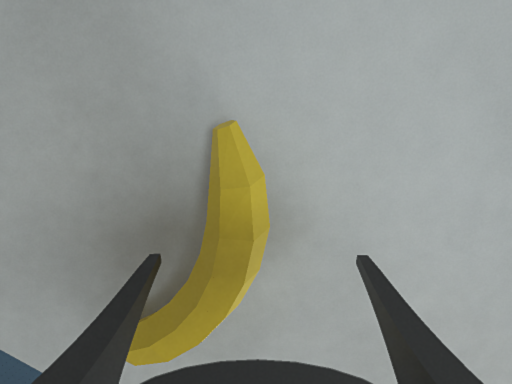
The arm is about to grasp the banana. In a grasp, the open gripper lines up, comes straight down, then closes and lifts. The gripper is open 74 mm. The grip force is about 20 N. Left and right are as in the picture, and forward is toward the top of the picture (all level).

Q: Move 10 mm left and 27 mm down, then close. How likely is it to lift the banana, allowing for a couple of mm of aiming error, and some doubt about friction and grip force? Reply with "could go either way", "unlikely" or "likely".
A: could go either way
